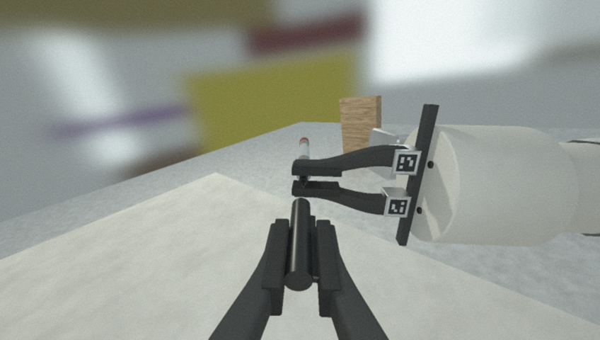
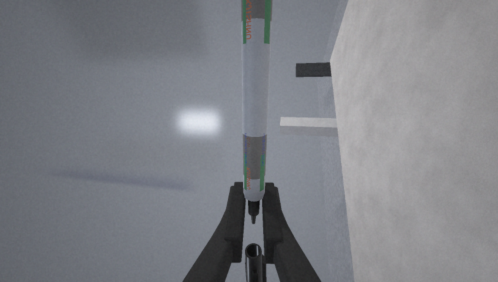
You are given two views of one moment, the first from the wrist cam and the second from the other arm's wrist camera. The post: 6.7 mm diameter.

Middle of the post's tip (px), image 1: (303, 186)
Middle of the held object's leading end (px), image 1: (301, 205)
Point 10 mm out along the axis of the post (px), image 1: (303, 193)
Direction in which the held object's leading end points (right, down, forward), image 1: [0.02, -0.39, 0.92]
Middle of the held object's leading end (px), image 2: (253, 250)
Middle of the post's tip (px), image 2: (253, 222)
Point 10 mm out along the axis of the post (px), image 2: (253, 235)
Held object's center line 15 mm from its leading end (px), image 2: (254, 267)
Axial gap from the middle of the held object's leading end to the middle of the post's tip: 23 mm
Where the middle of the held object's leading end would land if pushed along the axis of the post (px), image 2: (253, 221)
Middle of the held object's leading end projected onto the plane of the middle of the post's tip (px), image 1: (301, 186)
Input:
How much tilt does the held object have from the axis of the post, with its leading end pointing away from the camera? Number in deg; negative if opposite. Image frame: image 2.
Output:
0
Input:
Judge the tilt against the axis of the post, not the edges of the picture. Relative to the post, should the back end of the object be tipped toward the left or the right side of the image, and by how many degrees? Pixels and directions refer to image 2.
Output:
Toward the left side, 2 degrees
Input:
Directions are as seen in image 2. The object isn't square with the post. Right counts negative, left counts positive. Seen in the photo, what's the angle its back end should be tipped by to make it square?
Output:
2°
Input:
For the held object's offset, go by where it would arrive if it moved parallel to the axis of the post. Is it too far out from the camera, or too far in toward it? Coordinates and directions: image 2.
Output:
Too far out from the camera, 1 mm.
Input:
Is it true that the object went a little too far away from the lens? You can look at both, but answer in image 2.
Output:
Yes
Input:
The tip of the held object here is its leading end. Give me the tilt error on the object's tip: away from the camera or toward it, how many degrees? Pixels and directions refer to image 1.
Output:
Toward the camera, 2°
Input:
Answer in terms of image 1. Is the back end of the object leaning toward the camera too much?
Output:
No
